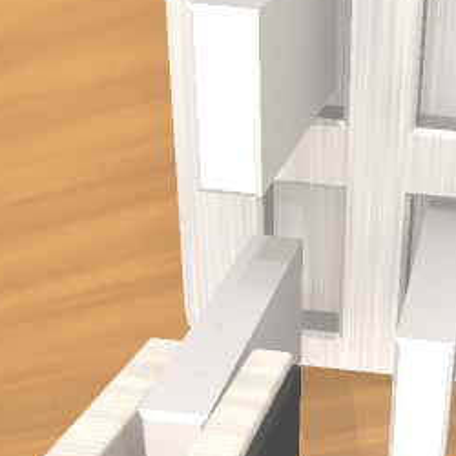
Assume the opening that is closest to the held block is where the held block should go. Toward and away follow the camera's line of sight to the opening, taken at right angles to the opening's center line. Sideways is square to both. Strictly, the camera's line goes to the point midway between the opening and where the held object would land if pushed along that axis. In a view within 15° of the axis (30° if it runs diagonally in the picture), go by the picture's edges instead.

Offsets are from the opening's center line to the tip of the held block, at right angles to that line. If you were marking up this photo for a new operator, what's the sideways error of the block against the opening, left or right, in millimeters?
Left, 0.7 mm
